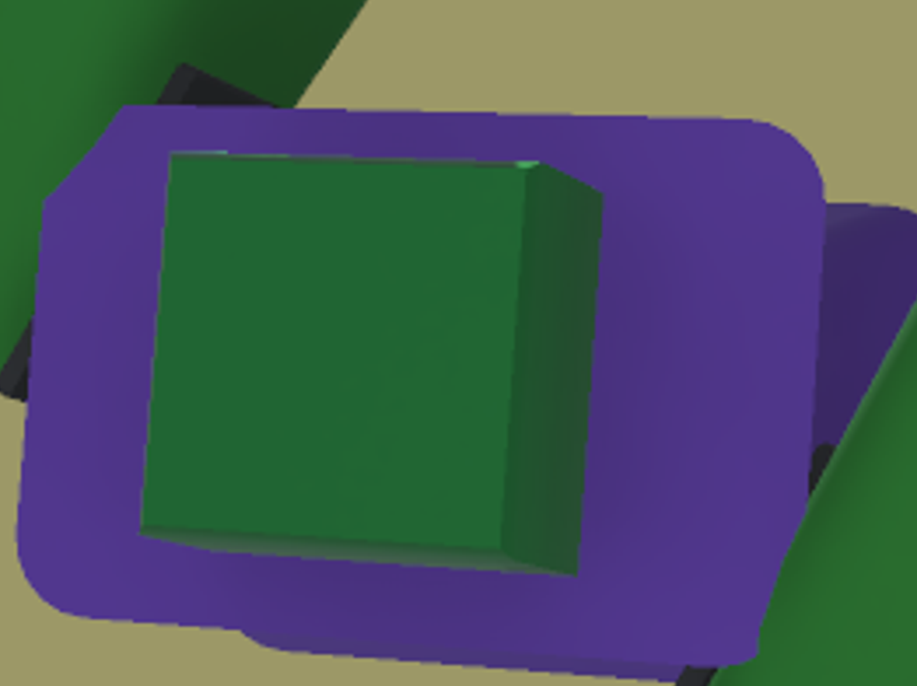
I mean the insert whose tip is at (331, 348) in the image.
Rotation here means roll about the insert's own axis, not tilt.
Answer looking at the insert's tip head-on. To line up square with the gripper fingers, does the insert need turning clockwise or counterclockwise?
clockwise
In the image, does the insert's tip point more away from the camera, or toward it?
toward
